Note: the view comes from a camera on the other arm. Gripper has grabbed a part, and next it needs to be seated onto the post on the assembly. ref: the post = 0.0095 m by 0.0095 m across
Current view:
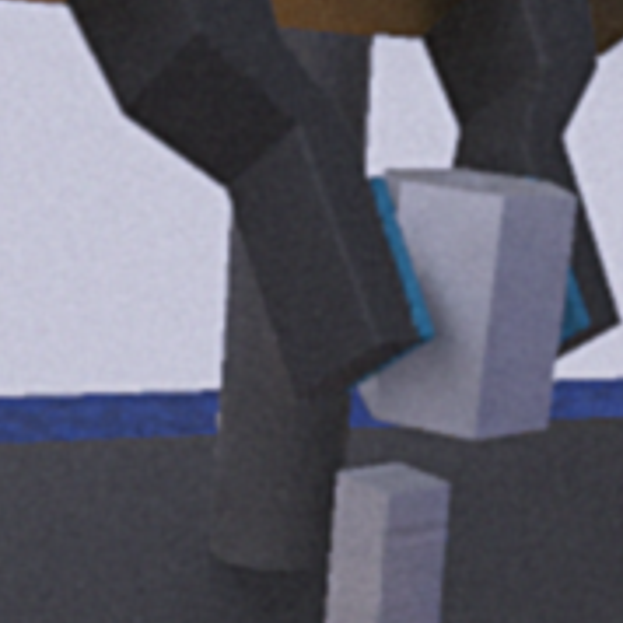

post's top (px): x=393, y=478
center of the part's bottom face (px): x=450, y=410
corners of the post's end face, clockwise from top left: x=335, y=472, x=399, y=463, x=452, y=484, x=388, y=495
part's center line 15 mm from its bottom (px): x=465, y=285
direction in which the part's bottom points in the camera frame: [-0.12, 0.99, 0.10]
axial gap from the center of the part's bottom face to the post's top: 6.9 mm
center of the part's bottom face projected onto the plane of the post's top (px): x=445, y=468
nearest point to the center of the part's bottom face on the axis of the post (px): x=398, y=418
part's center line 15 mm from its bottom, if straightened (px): x=461, y=283
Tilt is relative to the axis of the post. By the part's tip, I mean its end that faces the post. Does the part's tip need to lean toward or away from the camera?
It needs to lean toward the camera.
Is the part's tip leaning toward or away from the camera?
It's leaning away from the camera.
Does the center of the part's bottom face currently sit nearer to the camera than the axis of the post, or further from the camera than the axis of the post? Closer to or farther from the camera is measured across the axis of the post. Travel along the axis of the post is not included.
further
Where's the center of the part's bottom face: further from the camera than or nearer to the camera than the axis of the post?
further
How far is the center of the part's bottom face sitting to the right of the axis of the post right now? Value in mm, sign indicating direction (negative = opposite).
5.8
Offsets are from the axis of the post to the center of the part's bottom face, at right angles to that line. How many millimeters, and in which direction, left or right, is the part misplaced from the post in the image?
5.8 mm, right
